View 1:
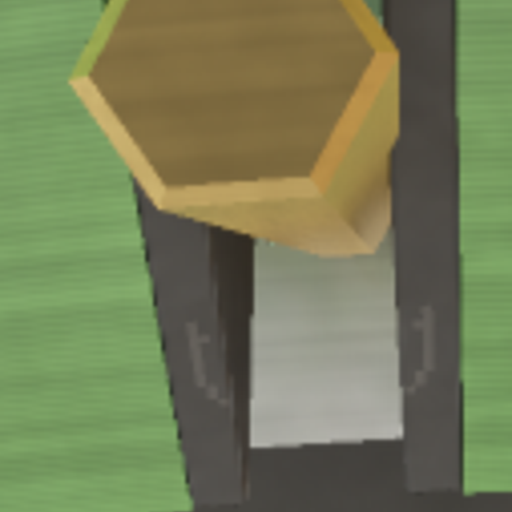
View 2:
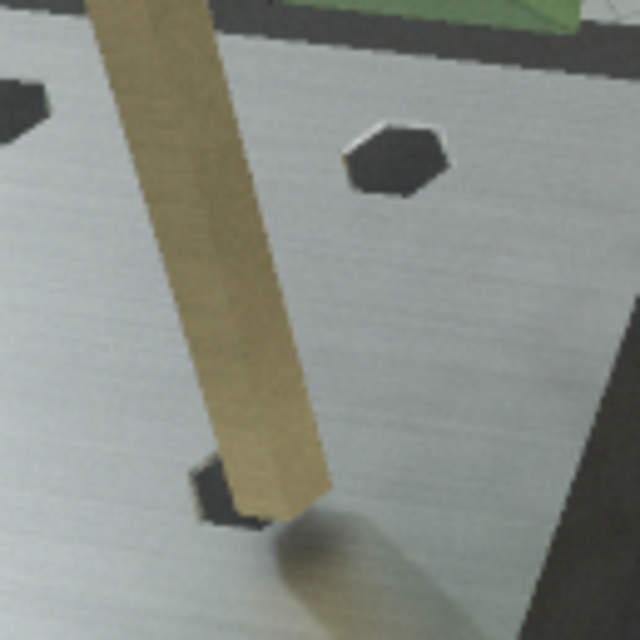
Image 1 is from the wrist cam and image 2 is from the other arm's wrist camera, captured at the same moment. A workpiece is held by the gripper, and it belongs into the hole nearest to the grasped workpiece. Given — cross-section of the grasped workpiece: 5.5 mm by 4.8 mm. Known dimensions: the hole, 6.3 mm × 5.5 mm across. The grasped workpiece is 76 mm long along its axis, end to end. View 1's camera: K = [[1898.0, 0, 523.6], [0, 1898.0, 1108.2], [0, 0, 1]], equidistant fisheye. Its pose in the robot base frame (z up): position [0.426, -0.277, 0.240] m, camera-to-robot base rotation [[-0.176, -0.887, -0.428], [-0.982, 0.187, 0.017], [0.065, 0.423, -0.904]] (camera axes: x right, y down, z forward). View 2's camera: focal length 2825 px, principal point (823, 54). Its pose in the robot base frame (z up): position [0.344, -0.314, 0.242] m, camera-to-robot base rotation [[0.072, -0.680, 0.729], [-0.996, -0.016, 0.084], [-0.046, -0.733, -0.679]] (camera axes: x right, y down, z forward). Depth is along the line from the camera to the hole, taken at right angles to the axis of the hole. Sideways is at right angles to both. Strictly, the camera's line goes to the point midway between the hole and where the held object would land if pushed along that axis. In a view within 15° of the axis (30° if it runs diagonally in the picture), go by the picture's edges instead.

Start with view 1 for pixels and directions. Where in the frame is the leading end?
(347, 213)
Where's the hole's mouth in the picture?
(296, 190)
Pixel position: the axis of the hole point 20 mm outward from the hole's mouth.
(274, 170)
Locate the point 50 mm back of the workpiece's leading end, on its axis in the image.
(304, 157)
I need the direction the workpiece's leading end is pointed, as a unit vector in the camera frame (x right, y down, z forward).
[-0.07, -0.42, 0.90]
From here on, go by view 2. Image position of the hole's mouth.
(249, 481)
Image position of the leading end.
(282, 484)
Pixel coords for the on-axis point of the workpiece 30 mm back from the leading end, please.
(158, 44)
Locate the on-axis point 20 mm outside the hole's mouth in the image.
(170, 210)
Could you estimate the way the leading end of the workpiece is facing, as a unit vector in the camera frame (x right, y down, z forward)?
[0.05, 0.73, 0.68]
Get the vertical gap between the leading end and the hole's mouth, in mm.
2.4 mm
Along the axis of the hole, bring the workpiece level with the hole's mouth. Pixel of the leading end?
(290, 513)
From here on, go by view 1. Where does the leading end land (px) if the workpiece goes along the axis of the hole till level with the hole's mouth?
(348, 214)
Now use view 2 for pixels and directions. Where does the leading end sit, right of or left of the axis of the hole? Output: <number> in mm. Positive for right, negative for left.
1.5
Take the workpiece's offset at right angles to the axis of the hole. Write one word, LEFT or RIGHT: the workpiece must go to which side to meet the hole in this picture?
LEFT
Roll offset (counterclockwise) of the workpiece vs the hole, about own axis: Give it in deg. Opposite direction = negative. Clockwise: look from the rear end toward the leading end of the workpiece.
0
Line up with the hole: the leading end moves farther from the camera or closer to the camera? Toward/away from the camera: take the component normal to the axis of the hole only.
Farther
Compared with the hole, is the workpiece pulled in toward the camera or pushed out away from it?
Pulled in
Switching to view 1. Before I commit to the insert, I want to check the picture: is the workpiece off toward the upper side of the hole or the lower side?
It's off toward the lower side in the picture.
